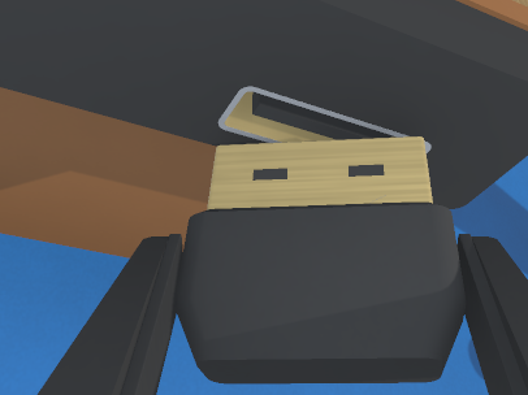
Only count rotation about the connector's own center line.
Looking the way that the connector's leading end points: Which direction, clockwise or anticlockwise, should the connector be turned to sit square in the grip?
clockwise
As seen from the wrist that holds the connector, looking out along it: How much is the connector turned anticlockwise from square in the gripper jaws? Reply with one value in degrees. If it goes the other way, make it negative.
7
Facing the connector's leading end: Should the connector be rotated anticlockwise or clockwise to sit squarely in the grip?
anticlockwise
